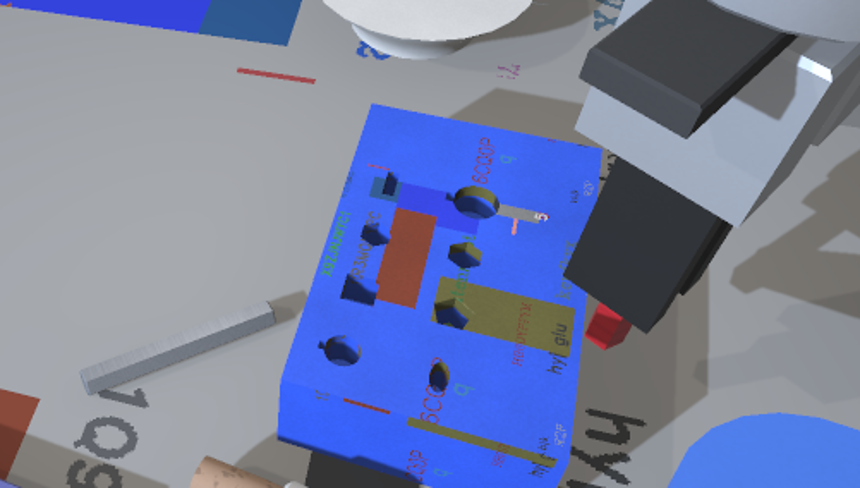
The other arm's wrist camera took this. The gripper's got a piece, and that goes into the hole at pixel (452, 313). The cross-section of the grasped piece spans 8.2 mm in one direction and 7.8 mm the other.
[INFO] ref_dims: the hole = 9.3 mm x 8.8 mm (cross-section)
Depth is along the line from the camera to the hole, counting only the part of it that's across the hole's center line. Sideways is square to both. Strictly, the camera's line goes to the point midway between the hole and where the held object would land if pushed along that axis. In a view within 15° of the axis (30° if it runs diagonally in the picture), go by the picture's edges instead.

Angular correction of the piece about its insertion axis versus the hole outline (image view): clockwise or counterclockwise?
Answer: counterclockwise

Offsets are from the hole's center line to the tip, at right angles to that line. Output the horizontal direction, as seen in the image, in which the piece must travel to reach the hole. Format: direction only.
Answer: left
